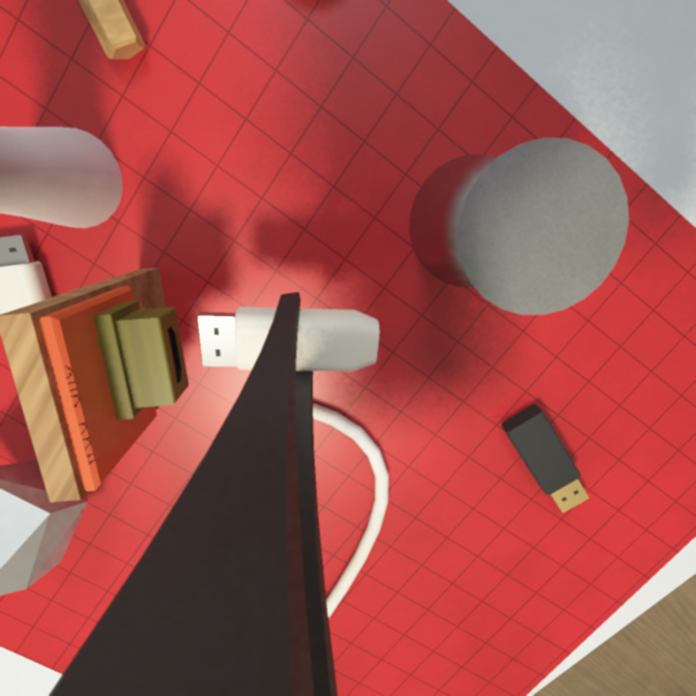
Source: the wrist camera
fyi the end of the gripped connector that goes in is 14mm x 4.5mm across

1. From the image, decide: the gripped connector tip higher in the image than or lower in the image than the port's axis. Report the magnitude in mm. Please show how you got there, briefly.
Leading end at (201, 337), port at (175, 354)
Gap along the axis ≈ 7.1 mm
Pushed straight in, it lands at (173, 339)
Its miss has a component of 14.7 px toward the top of the picture
Scale that way ≈ 3.94 px/mm
Offset = 14.7 / 3.94 = 3.7 mm
So: Higher, 3.7 mm

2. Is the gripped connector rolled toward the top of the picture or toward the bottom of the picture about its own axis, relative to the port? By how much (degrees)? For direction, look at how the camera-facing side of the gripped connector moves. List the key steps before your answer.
Across its leading end, its midline runs from (199, 312) to (203, 361)
Matched to the port, that would run from (200, 310) to (202, 363)
So it's rolled about 12° toward the bottom of the picture
So: Down, 12°

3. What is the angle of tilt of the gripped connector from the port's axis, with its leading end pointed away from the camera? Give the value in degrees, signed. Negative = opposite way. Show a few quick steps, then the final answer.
If it were straight, the gripped connector would be seen about 74° from end-on
It's seen about 79° from end-on
Its rear end leans 79 - 74 = 5° further from the camera, so its leading end points nearer to the camera
So: -5

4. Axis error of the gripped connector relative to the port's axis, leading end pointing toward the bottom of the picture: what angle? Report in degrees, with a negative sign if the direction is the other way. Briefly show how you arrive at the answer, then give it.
Leading end at (201, 337)
30 mm back along its center line: (320, 340)
If it were straight, that would be at (319, 328)
The difference has a component of 11.8 px toward the bottom of the picture
At about 3.89 px/mm, that's 11.8 / 3.89 = 3.0 mm
Its rear end leans asin(3.0 / 30) = 6° that way, so its leading end points toward the top of the picture
So: -6

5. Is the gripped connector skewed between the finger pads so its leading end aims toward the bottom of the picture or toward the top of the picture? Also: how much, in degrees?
Up, 12°
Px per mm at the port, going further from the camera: 1.4
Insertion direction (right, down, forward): [-1.00, 0.08, -0.02]
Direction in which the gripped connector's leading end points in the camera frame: [-0.99, -0.02, -0.10]
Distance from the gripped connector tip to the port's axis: 3.8 mm
